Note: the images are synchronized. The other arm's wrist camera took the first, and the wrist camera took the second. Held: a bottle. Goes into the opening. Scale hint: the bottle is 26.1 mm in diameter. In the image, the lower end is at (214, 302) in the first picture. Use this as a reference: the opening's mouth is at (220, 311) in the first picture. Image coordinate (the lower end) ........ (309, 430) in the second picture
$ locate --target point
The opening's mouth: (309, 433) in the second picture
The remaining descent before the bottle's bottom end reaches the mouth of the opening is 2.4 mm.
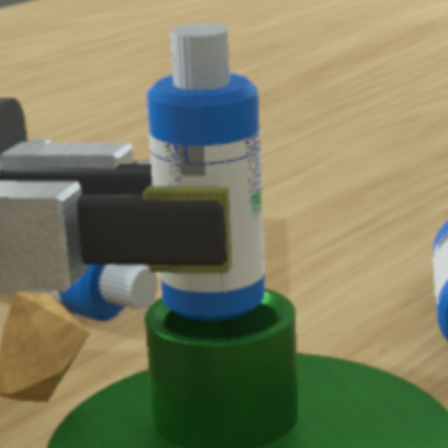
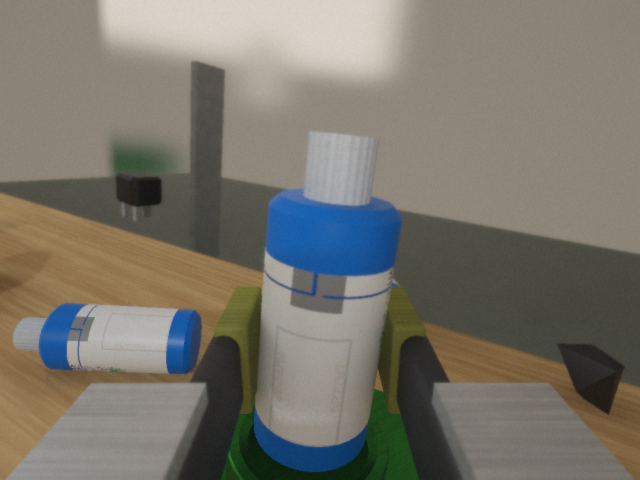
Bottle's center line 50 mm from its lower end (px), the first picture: (203, 104)
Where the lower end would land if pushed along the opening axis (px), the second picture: (308, 438)
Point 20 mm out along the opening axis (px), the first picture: (216, 236)
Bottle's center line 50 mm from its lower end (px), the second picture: (333, 223)
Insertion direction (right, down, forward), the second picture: [-0.10, 0.96, 0.27]
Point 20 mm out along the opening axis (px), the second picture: (317, 361)

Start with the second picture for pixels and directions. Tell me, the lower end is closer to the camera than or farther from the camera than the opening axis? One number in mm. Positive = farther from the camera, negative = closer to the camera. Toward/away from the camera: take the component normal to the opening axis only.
-1.5
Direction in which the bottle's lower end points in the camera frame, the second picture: [-0.10, 0.96, 0.27]
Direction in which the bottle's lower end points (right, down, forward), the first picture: [0.01, 0.86, 0.50]
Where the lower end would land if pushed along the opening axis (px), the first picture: (214, 311)
